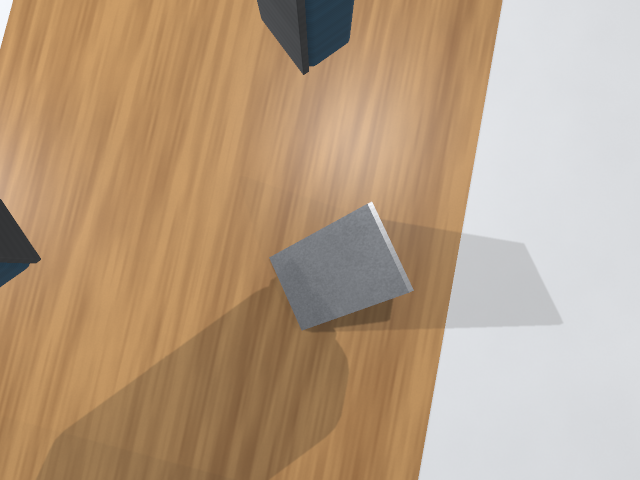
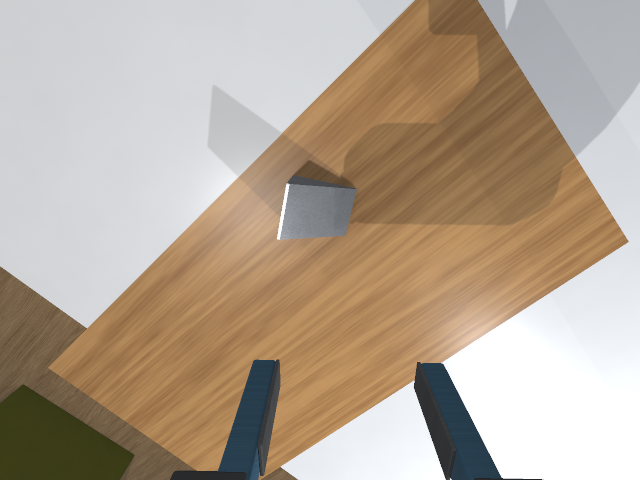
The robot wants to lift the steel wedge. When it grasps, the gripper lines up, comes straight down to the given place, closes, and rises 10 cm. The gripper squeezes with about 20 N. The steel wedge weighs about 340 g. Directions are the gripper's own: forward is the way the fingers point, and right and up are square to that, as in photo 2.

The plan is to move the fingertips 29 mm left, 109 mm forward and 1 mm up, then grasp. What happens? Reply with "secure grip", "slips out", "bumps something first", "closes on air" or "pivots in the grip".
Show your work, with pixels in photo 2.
Open fingertips: [261, 262] and [335, 263]
Their height above the table: 26 mm
Way in: clear.
Between the pads: nothing. They close 14 mm to the side of it.
Answer: closes on air
